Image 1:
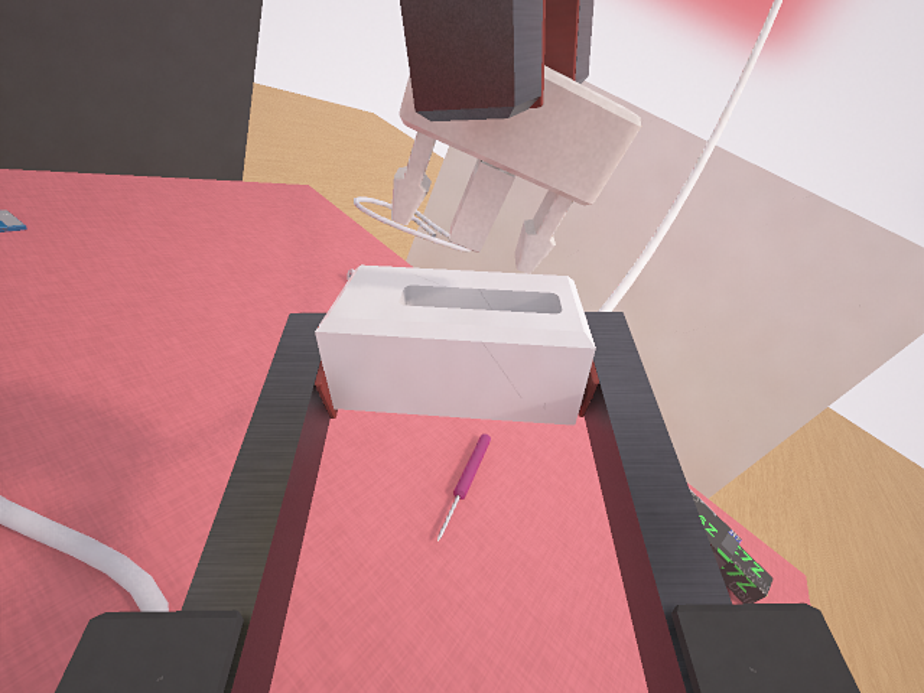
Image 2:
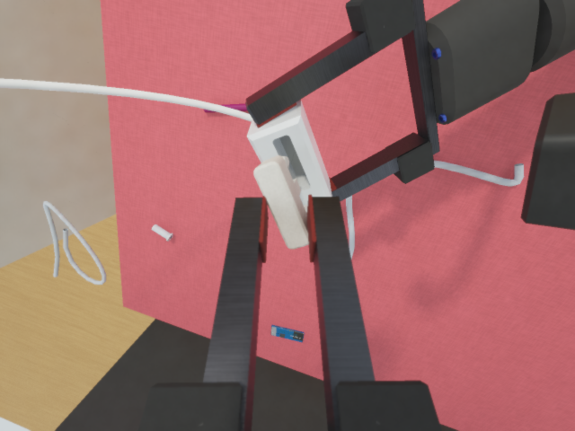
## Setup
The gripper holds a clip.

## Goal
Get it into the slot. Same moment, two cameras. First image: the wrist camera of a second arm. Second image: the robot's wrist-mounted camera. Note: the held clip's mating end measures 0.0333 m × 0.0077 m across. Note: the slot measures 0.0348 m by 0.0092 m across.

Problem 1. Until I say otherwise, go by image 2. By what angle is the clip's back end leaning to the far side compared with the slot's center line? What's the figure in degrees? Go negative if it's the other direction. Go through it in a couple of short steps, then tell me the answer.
If it were straight, the clip would be seen about 37° from end-on
It's seen about 17° from end-on
Its back end leans 37 - 17 = 20° to the near side, so its leading end points to the far side
=> -20

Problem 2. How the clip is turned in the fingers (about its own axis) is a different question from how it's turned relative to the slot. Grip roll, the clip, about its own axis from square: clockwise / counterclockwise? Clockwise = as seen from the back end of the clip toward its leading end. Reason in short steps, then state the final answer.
Across its leading end, its midline runs from (284, 189) to (298, 184)
Square in the fingers, that would run from (284, 186) to (299, 186)
So it's rolled about 22° counterclockwise
=> counterclockwise

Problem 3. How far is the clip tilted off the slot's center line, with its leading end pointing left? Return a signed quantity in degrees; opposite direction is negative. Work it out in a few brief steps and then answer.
Leading end at (291, 186)
30 mm back along its center line: (283, 207)
If it were straight, that would be at (290, 229)
The difference has a component of 7.2 px left
At about 2.43 px/mm, that's 7.2 / 2.43 = 3.0 mm
Its back end leans asin(3.0 / 30) = 6° that way, so its leading end points right
=> -6

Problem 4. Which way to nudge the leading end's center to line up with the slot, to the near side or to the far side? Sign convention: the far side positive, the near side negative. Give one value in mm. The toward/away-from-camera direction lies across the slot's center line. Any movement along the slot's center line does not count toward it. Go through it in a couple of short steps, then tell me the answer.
Image 2: leading end at (291, 186), slot at (292, 165)
Image 1: leading end at (464, 240), slot at (480, 298)
Let g be the gap along the axis, d the offset away from image 2's camera, and s the offset to the right in image 2
s ≈ -0.2 mm
In image 2 it looks 10.4 mm out along the axis: 0.53 g + 0.85 d = 10.4
In image 1 it looks 11.8 mm out along the axis: 0.87 g + 0.2 d - 0.45 s = 11.8
Solving: g = 12.4 mm, d = 4.5 mm
=> -4.5

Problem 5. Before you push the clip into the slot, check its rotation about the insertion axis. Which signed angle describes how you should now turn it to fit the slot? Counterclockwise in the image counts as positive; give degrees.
-2°

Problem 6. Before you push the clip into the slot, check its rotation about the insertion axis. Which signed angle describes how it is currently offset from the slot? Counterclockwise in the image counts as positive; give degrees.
+2°
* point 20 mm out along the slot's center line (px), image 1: (485, 206)
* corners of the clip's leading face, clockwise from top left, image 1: (397, 204), (527, 257), (530, 275), (390, 219)
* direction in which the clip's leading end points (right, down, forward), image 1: [-0.37, 0.70, 0.60]
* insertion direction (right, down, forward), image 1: [-0.02, 0.81, 0.59]
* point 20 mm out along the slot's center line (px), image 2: (292, 188)
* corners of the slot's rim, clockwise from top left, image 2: (271, 140), (288, 134), (311, 188), (296, 192)
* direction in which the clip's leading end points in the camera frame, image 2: [0.13, -0.38, 0.92]
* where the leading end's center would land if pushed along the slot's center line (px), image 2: (292, 172)
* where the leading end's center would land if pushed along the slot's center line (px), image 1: (462, 293)
